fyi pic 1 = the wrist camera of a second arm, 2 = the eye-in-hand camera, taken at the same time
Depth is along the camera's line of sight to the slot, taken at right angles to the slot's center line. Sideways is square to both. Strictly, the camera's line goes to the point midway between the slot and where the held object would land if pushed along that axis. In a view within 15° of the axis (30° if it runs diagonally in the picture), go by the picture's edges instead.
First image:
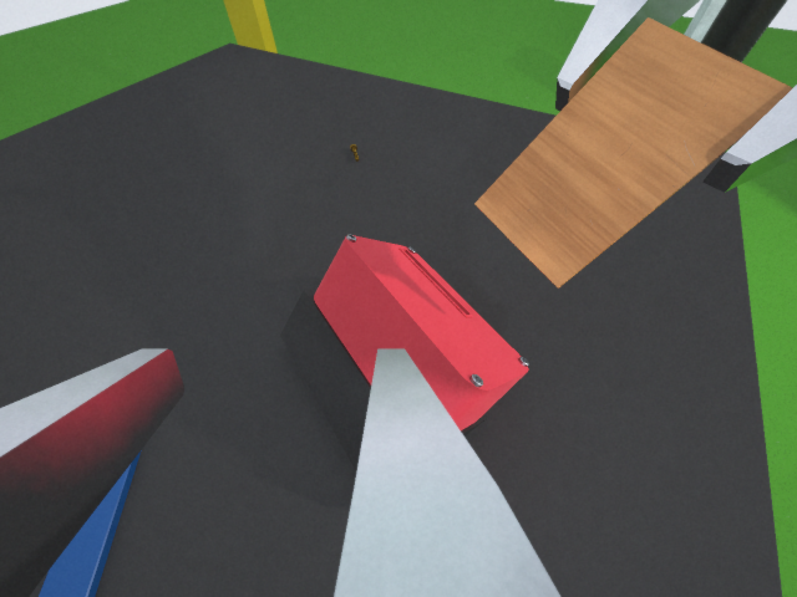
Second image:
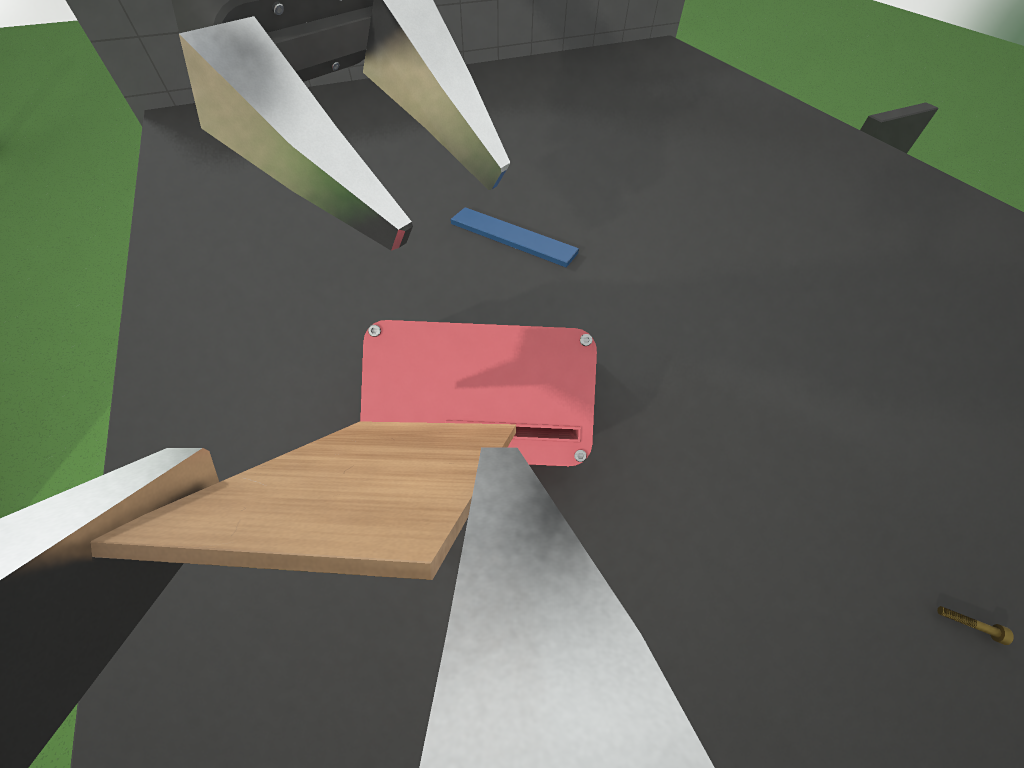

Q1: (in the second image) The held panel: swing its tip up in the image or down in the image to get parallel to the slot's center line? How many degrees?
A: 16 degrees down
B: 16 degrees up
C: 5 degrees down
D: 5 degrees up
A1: C

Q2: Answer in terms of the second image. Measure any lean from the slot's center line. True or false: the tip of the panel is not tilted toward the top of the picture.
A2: False

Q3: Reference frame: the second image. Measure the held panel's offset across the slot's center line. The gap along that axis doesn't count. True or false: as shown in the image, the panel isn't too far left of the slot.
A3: False

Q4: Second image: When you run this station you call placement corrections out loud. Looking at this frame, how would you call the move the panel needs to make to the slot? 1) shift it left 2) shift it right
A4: 2

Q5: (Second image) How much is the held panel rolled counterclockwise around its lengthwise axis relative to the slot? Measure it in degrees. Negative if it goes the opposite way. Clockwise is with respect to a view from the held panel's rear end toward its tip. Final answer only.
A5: 3

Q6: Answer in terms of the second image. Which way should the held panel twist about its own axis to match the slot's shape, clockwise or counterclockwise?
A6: clockwise

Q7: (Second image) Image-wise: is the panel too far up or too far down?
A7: Too far up

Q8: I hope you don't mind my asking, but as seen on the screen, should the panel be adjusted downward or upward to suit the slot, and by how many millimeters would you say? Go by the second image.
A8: Downward, 8 mm

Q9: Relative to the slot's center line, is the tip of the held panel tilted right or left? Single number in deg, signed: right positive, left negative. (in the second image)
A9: 7

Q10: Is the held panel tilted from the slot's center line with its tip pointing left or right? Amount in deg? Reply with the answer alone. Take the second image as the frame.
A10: right, 7 degrees
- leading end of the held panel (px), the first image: (513, 243)
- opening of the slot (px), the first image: (433, 279)
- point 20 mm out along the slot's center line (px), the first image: (453, 252)
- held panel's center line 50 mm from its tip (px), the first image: (602, 159)
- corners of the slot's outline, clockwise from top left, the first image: (401, 248), (406, 249), (470, 314), (466, 314)
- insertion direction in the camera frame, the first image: [-0.51, 0.75, 0.42]
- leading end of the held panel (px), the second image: (436, 426)
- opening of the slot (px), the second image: (512, 431)
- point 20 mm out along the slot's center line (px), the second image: (512, 437)
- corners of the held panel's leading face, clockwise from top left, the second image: (360, 421), (516, 424), (516, 432), (360, 428)
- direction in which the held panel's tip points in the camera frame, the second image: [0.14, -0.11, 0.98]
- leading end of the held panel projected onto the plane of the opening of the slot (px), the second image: (454, 414)
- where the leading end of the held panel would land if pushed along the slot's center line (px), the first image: (458, 311)

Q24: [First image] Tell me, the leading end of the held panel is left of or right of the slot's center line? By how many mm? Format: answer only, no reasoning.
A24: right, 23 mm

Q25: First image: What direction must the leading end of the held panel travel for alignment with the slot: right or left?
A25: left
